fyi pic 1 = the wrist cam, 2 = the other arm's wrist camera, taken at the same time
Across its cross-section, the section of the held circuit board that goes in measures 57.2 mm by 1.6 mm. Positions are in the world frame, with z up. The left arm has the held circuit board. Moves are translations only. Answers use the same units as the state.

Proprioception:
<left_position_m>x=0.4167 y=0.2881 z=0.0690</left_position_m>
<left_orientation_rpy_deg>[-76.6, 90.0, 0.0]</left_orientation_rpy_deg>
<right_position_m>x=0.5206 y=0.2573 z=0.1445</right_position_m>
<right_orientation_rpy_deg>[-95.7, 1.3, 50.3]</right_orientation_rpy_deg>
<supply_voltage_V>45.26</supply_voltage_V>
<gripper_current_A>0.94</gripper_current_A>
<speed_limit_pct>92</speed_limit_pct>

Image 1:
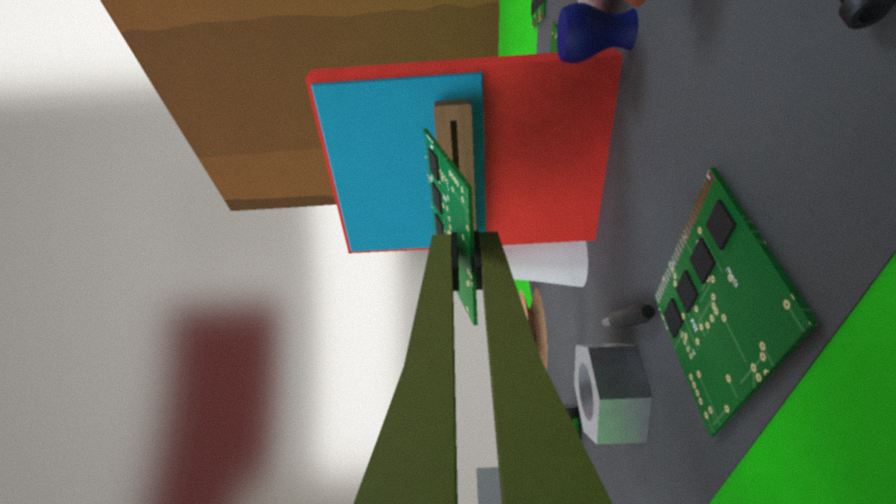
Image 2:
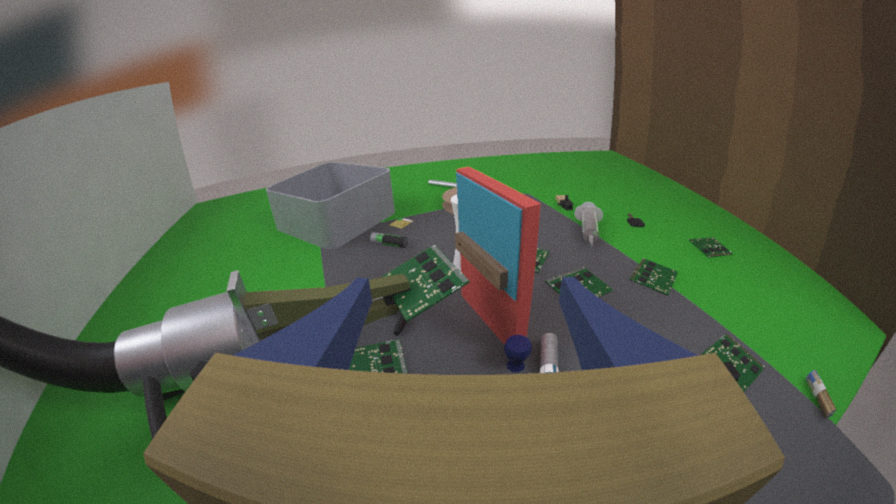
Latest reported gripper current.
0.94 A
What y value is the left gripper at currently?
0.2881
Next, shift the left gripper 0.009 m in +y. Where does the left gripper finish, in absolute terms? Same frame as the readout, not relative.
x=0.4167 y=0.2971 z=0.0690
